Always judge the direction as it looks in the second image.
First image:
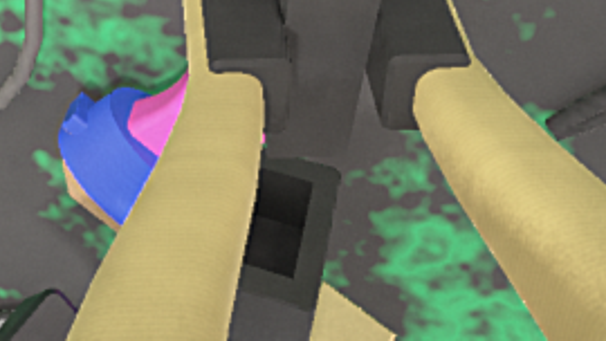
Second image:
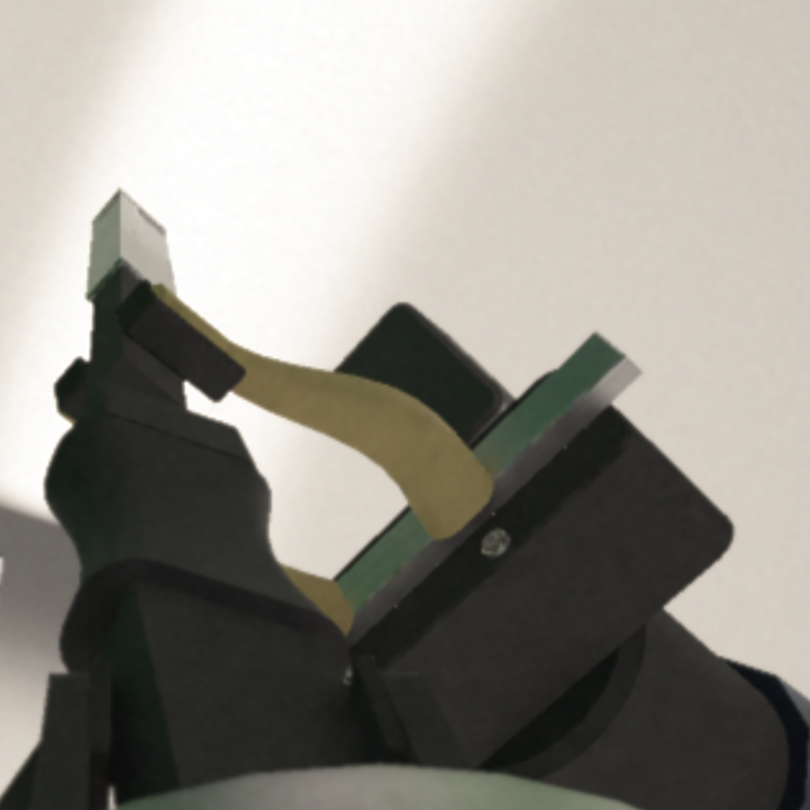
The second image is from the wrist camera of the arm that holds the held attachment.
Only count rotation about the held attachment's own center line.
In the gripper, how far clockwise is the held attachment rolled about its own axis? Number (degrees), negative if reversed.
21.2

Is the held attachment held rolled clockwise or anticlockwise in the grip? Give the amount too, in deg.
clockwise, 21.2°
